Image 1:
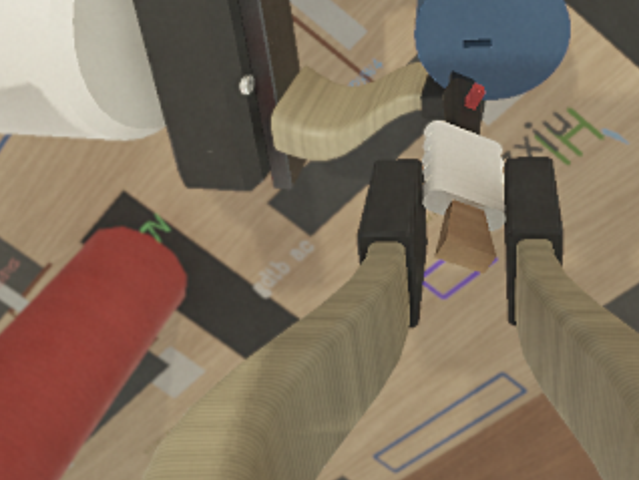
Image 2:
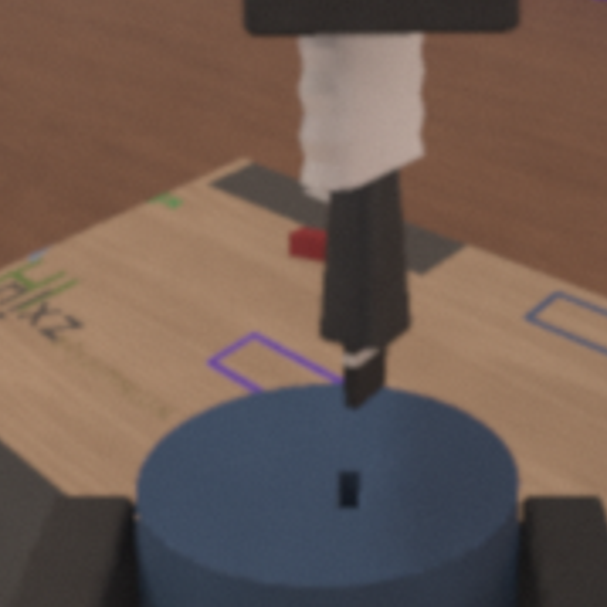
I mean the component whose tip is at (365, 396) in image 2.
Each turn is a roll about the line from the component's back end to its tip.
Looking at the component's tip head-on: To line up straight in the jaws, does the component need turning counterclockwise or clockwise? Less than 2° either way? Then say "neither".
clockwise

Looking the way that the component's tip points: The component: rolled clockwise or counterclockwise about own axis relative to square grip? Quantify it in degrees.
29° clockwise

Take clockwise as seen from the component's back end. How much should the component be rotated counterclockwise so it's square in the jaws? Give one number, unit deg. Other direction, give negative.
29
